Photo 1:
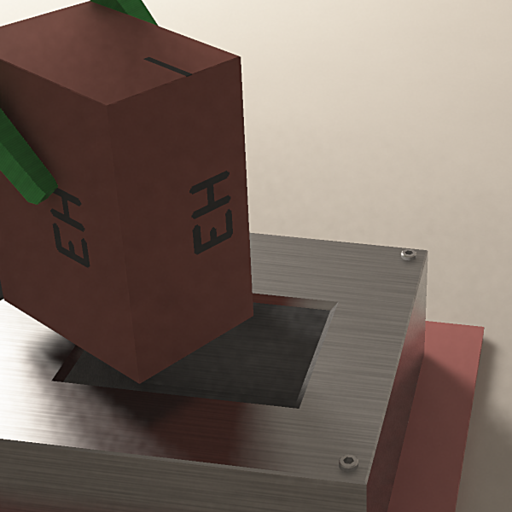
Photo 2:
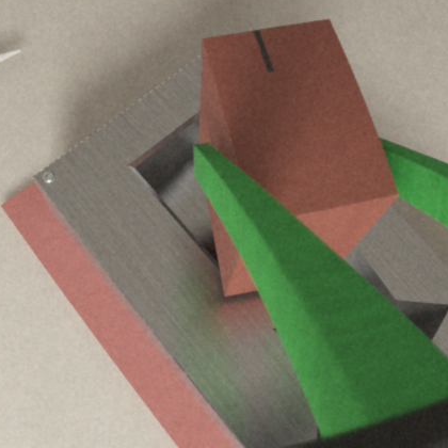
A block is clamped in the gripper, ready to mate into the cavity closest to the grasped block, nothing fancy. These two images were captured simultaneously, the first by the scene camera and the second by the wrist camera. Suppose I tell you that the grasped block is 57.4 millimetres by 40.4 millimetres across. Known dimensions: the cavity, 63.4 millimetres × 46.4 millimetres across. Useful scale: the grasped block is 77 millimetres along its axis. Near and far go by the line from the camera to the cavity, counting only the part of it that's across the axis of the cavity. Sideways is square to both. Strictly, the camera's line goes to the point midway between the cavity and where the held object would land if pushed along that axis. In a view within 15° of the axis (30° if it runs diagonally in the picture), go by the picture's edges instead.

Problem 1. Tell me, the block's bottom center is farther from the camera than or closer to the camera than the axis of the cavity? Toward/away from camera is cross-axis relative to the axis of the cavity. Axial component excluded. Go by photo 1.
Farther
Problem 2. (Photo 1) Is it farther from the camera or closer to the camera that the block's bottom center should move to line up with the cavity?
Closer
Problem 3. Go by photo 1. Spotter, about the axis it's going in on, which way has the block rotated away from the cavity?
Clockwise
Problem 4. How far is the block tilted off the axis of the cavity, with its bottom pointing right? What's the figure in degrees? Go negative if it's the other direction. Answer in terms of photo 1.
-1
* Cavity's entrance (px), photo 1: (203, 339)
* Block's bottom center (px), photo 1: (128, 308)
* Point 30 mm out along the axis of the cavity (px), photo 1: (194, 248)
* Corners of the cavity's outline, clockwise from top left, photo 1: (124, 283), (330, 304), (293, 403), (61, 377)
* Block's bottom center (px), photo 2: (261, 215)
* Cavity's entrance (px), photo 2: (225, 185)
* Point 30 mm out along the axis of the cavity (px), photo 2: (231, 152)
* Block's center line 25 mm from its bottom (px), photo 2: (271, 189)
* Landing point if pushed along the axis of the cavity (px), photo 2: (258, 222)
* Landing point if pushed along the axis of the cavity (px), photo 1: (131, 331)
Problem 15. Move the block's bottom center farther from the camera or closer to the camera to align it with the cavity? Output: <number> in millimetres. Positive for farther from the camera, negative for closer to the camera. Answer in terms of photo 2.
11
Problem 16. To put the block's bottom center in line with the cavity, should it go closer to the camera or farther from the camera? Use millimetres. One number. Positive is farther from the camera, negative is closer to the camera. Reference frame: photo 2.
11
